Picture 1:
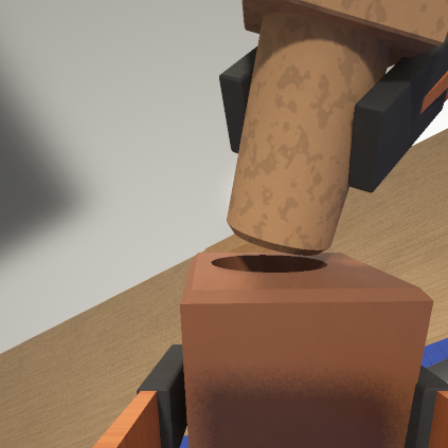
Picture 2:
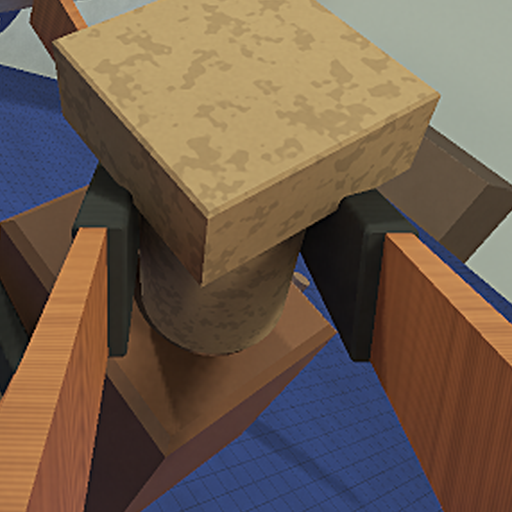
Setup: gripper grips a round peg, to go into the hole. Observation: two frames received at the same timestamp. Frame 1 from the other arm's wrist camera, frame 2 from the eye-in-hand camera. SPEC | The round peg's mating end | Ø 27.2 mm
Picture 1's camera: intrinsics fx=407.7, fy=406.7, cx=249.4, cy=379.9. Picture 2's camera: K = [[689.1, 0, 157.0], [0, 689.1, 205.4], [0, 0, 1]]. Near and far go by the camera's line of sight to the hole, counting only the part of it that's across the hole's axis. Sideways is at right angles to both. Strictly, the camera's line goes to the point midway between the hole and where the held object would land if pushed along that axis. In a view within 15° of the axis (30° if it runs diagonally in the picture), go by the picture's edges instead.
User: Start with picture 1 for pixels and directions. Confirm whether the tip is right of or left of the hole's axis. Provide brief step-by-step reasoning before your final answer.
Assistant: Tip at (277, 240), hole at (268, 262)
Gap along the axis ≈ 5.1 mm
Pushed straight in, it lands at (276, 260)
Its miss has a component of 7.5 px right
Scale that way ≈ 3.87 px/mm
Offset = 7.5 / 3.87 = 1.9 mm
Answer: right
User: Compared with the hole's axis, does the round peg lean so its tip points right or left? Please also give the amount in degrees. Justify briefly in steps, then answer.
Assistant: Tip at (277, 240)
30 mm back along its center line: (311, 102)
If it were straight, that would be at (282, 101)
The difference has a component of 28.6 px right
At about 4.5 px/mm, that's 28.6 / 4.5 = 6.4 mm
Its back end leans asin(6.4 / 30) = 12° that way, so its tip points left
Answer: 12° left
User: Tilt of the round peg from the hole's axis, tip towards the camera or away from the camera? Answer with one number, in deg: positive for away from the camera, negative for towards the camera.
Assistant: 7
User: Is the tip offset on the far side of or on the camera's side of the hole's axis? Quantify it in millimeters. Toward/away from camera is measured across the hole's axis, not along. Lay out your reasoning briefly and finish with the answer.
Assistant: Picture 1: tip at (277, 240), hole at (268, 262)
Picture 2: tip at (212, 293), hole at (202, 288)
Let g be the gap along the axis, d the offset away from picture 1's camera, and s the offset to the right in picture 1
s ≈ 1.9 mm
In picture 1 it looks 5.6 mm out along the axis: 0.99 g + 0.14 d = 5.6
In picture 2 it looks 2.0 mm across the axis (right is positive): 0.83 d - 0.55 s = 2.0
Solving: g = 5.1 mm, d = 3.7 mm
Answer: 3.7 mm to the far side
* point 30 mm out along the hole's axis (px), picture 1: (272, 124)
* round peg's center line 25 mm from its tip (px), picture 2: (222, 213)
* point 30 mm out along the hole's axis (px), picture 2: (255, 196)
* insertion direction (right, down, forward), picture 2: [-0.24, 0.61, 0.76]
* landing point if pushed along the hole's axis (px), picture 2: (204, 307)
